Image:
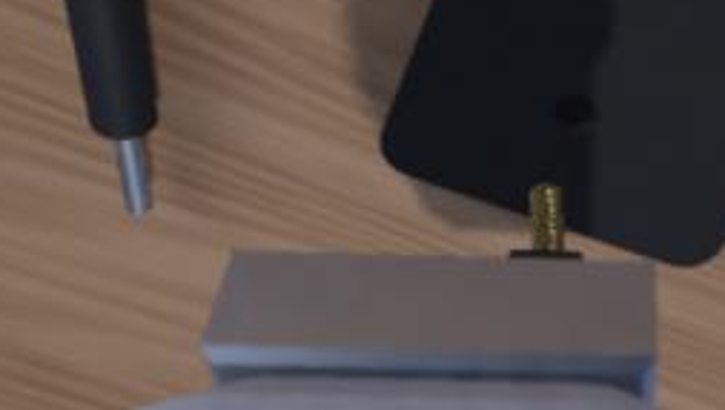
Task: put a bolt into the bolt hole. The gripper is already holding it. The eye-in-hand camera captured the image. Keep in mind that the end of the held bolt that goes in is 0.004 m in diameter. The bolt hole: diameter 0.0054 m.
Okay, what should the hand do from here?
Swing the bolt's back end 7° left and 14° closer to the camera, pivoting on its tip. Move the bolt 3 mm right and 1 mm farther from the camera. Then guide it straight in.
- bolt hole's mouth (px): (575, 114)
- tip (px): (546, 192)
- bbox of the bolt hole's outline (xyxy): [555, 98, 594, 129]
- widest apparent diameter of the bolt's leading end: 32 px
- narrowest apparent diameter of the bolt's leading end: 18 px
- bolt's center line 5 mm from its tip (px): (547, 227)
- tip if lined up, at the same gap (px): (566, 203)
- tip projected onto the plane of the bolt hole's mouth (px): (556, 103)
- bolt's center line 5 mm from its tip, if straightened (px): (543, 220)
